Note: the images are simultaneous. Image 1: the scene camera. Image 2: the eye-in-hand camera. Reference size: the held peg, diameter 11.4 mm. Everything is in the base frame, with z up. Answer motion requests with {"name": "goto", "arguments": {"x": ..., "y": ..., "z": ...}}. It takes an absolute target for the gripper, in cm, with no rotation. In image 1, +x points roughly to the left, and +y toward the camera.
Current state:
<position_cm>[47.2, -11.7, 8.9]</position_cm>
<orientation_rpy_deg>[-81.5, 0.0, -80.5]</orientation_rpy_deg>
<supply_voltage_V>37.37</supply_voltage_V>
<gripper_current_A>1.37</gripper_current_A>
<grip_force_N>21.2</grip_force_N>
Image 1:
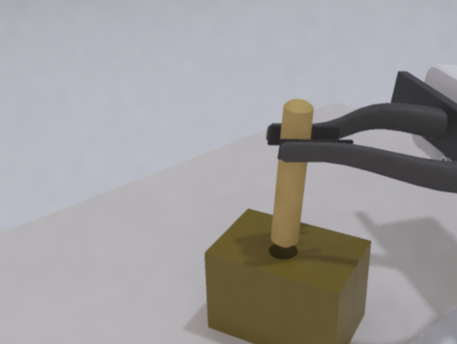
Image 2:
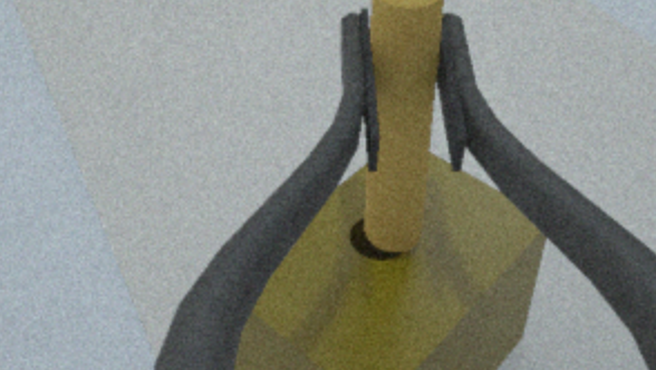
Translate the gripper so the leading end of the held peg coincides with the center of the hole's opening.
{"name": "goto", "arguments": {"x": 47.3, "y": -11.4, "z": 8.7}}
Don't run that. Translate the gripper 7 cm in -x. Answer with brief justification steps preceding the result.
Now at [47.2, -11.7, 8.9]
Move by [-7.0, 0.0, 0.0]
x: 47.2 - 7.0 = 40.2
y: -11.7 + 0.0 = -11.7
z: 8.9 + 0.0 = 8.9
=> {"name": "goto", "arguments": {"x": 40.2, "y": -11.7, "z": 8.9}}
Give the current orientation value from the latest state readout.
[-81.5, 0.0, -80.5]
